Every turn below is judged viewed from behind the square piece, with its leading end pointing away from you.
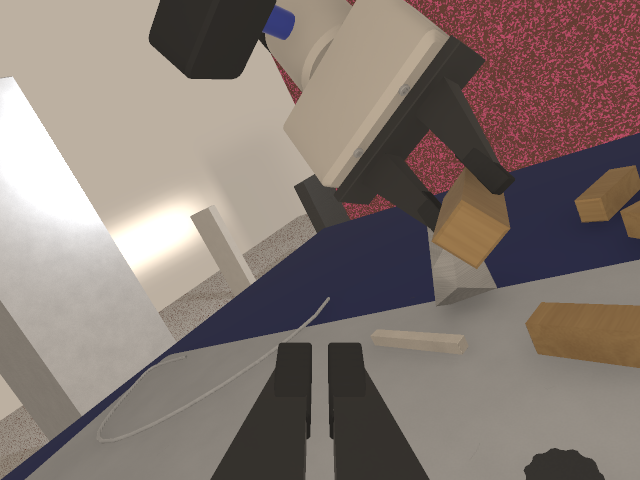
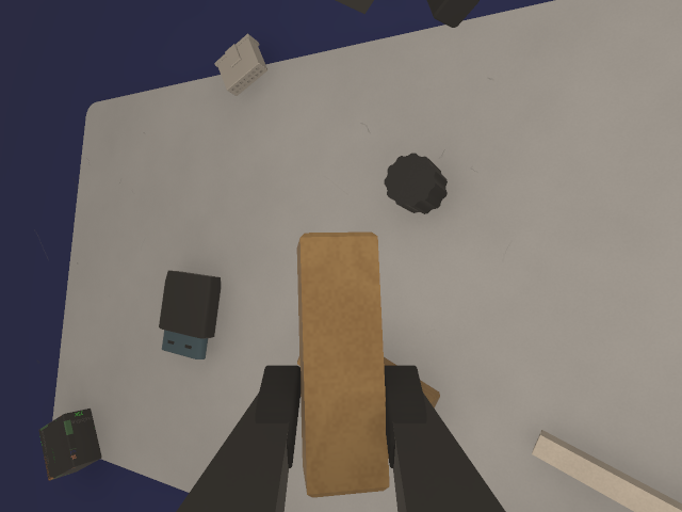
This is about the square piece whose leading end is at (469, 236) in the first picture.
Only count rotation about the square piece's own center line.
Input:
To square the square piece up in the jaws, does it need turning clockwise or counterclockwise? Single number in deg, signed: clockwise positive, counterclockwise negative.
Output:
-8
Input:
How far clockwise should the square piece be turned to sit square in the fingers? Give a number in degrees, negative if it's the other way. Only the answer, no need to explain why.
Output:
-8
